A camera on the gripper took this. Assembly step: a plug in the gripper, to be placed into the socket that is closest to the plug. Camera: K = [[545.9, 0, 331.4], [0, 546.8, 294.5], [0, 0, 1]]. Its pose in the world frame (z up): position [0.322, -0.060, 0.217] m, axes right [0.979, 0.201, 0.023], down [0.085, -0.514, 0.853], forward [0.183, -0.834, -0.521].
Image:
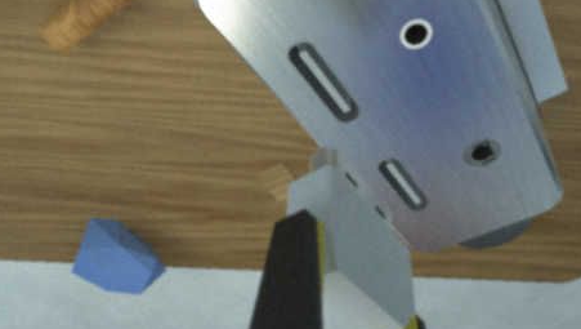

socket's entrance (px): (326, 85)
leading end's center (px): (352, 188)
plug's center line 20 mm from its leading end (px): (354, 253)
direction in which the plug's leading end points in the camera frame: [0.00, -0.84, 0.55]
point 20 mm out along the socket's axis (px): (327, 134)
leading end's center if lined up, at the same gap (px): (329, 194)
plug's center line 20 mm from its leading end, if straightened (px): (356, 255)
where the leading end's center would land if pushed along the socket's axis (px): (346, 78)

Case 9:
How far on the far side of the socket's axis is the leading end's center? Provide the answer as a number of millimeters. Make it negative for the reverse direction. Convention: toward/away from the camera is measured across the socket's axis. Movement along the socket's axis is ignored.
-2.0

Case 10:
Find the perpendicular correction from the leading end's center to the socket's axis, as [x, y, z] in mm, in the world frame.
[-5.2, -3.4, 0.0]

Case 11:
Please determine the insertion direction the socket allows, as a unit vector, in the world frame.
[0.00, 0.00, -1.00]

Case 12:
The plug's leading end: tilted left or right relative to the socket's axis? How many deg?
1 degree right

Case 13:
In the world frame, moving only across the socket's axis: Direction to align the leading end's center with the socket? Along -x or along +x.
-x

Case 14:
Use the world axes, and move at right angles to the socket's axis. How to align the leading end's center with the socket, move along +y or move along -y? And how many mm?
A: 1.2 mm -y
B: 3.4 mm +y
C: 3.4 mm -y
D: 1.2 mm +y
C
